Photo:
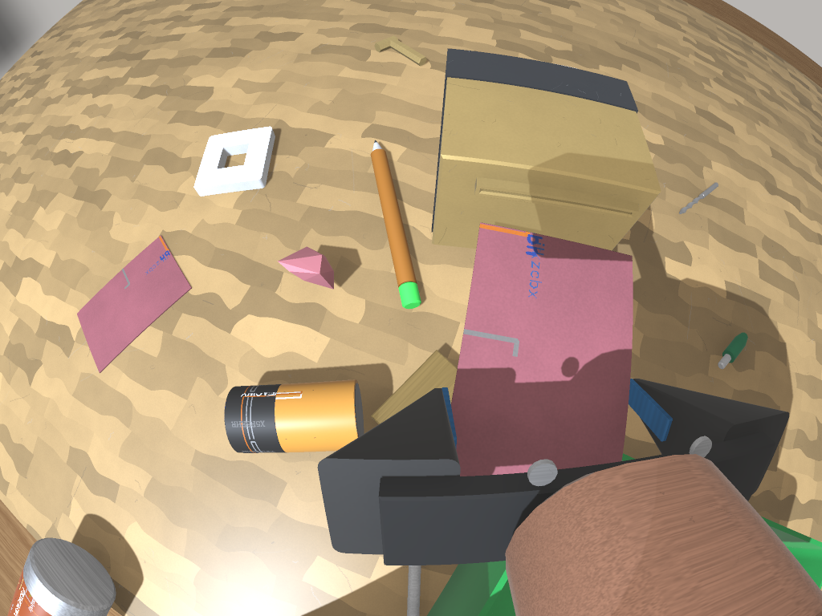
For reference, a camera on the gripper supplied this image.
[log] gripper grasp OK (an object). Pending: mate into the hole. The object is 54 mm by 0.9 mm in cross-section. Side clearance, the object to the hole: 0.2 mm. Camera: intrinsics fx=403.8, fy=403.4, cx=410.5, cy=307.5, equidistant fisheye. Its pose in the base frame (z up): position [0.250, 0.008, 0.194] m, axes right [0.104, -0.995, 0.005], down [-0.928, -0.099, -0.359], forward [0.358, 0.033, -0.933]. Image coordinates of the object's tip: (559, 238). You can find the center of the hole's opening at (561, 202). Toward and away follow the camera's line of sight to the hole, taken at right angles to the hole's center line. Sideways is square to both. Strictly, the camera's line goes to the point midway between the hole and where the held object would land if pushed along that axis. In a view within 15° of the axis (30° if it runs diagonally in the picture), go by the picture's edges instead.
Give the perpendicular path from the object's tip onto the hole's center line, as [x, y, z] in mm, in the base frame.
[0.0, 0.2, 5.1]

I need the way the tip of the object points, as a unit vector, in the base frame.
[0.99, -0.09, 0.06]

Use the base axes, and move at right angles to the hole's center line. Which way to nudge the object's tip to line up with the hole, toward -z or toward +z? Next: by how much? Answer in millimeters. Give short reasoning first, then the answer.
Move to the right ≈ 1.7 mm, along [0.00, -0.93, 0.37]
Move away from the viewer ≈ -4.8 mm, along [0.00, -0.37, -0.93]
z: 1.7 × 0.37 + -4.8 × -0.93 = 5.1 mm
Answer: +z, 5.1 mm

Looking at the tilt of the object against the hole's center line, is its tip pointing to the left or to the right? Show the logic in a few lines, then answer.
Tip at (559, 238)
50 mm back along its center line: (547, 391)
If it were straight, that would be at (564, 392)
The difference has a component of 17.8 px to the left
At about 3.43 px/mm, that's 17.8 / 3.43 = 5.2 mm
Its rear end leans asin(5.2 / 50) = 6° that way, so its tip points to the right
Answer: right

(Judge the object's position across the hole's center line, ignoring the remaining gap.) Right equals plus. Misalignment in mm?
-1.7 mm

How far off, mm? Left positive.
1.7 mm

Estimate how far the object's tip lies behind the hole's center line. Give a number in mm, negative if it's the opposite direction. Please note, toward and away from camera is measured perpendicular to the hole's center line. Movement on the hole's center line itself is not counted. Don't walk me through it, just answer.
4.8

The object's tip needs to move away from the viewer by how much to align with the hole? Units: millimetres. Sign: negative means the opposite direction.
-4.8

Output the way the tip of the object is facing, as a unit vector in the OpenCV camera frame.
[0.19, -0.93, 0.30]

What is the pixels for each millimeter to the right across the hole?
2.9

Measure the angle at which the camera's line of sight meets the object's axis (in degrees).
60°

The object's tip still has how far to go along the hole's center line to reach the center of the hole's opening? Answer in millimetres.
11.2 mm

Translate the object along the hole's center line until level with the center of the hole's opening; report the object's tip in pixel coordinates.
(557, 211)

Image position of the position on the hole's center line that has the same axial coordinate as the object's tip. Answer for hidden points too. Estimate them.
(564, 230)
